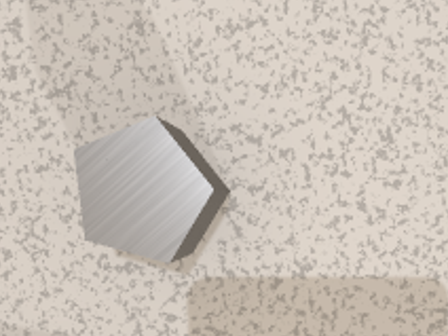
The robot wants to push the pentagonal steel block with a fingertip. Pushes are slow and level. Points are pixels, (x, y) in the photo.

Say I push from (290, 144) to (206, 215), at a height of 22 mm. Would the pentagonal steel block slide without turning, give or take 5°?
No.
